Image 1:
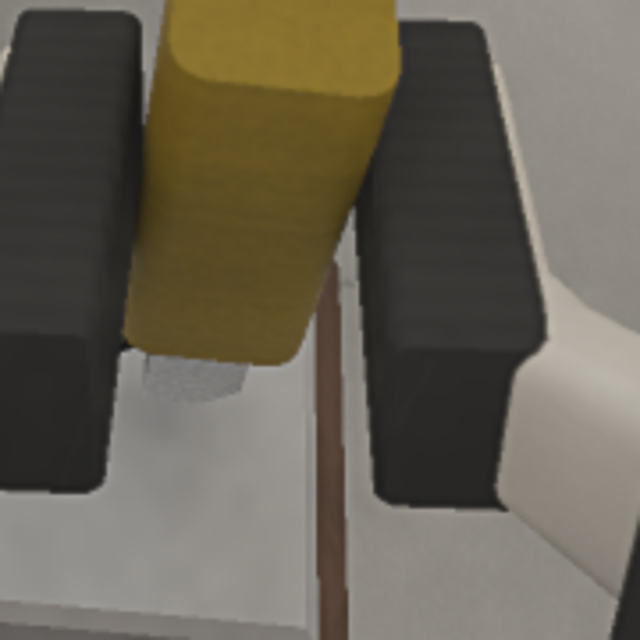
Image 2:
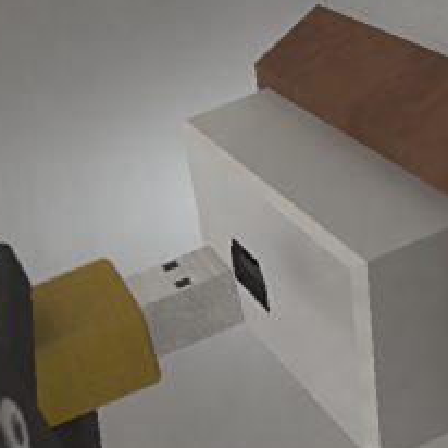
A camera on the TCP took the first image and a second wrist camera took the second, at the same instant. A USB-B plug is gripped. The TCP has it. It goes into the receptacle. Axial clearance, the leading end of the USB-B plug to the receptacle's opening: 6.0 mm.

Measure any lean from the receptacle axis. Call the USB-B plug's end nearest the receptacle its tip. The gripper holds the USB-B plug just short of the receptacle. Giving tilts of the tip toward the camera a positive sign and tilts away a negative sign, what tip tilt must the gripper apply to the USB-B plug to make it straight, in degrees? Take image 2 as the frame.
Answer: -4°
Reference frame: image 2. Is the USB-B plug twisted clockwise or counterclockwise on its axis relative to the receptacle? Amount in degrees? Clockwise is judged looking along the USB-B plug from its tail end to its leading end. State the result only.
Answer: 1° clockwise
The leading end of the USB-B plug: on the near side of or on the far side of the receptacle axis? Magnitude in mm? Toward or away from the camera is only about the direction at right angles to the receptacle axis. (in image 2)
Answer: 8.5 mm to the near side
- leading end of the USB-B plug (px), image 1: (193, 351)
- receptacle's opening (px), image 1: (114, 298)
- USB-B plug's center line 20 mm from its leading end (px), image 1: (229, 212)
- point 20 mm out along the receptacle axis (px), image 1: (145, 178)
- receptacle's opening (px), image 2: (248, 272)
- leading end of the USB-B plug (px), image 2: (225, 279)
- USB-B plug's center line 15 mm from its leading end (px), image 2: (111, 326)
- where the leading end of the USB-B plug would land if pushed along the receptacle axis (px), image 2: (269, 261)
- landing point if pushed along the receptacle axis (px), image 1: (182, 381)
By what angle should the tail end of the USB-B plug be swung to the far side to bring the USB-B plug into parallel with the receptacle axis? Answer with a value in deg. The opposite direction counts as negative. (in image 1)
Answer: -2
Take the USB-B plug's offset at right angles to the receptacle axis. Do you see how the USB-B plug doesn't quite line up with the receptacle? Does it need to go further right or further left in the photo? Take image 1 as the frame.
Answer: It needs to go further left.
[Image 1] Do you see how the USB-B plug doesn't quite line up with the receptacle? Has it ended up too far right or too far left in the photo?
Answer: It's ended up too far right.
